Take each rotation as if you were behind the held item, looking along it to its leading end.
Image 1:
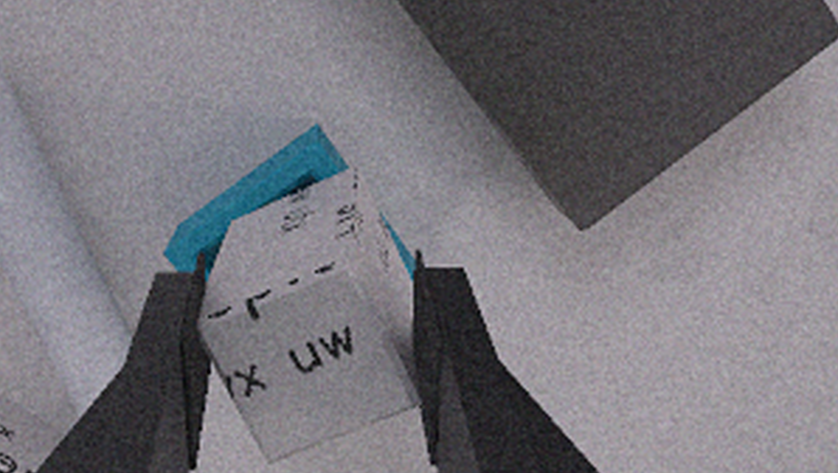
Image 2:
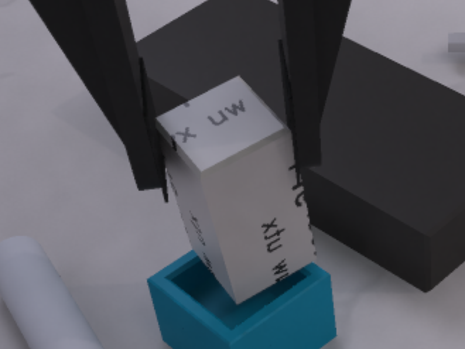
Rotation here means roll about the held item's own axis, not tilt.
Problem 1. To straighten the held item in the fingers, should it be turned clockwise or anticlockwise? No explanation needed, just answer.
clockwise
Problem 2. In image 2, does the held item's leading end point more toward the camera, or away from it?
away
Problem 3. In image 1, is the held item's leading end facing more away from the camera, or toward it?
away
